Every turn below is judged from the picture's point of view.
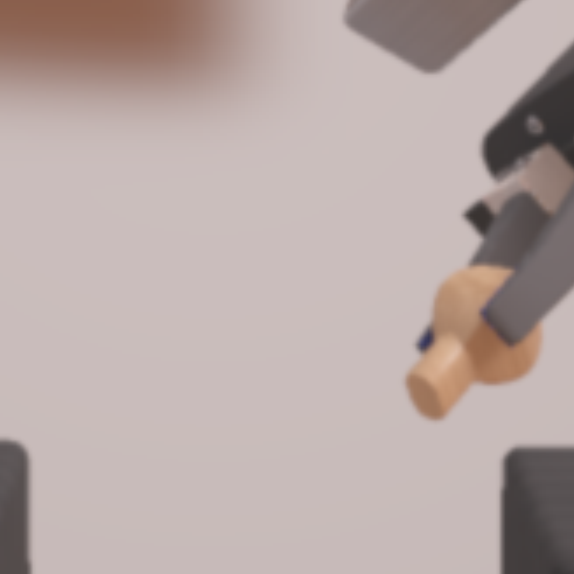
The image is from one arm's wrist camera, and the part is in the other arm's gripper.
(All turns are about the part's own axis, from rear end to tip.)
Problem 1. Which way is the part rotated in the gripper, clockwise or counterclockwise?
Clockwise
